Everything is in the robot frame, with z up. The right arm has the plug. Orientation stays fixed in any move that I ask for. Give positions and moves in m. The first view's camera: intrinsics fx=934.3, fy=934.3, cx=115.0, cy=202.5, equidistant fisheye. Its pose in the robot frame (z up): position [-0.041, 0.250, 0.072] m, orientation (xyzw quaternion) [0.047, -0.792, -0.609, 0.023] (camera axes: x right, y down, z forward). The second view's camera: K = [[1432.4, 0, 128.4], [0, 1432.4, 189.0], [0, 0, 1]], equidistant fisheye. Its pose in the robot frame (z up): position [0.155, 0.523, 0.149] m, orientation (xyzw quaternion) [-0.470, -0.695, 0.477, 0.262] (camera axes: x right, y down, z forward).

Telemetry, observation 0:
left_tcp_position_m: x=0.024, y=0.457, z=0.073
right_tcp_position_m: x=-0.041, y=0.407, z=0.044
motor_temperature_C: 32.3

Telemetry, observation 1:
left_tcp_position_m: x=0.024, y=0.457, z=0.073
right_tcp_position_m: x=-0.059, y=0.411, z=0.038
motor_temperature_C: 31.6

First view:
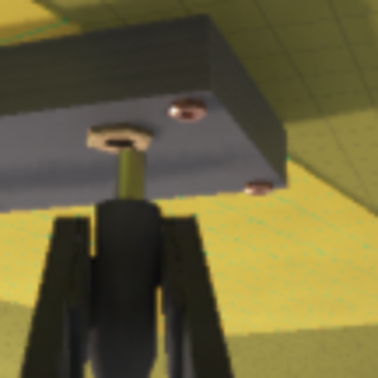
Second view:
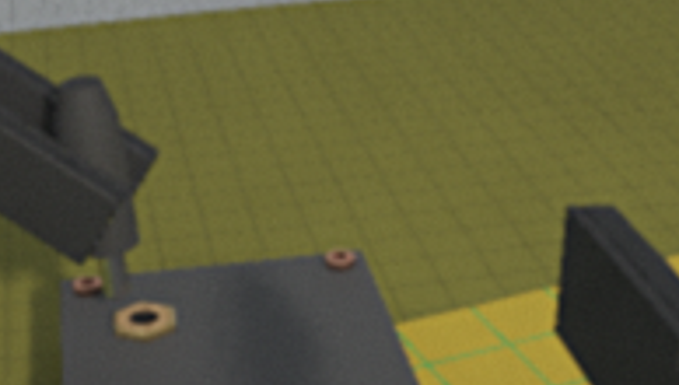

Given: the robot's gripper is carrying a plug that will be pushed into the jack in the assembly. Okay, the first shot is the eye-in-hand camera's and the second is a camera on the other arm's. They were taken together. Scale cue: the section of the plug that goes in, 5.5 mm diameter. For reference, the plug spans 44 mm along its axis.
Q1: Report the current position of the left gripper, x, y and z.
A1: x=0.024, y=0.457, z=0.073

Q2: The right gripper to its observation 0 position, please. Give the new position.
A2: x=-0.041, y=0.407, z=0.044
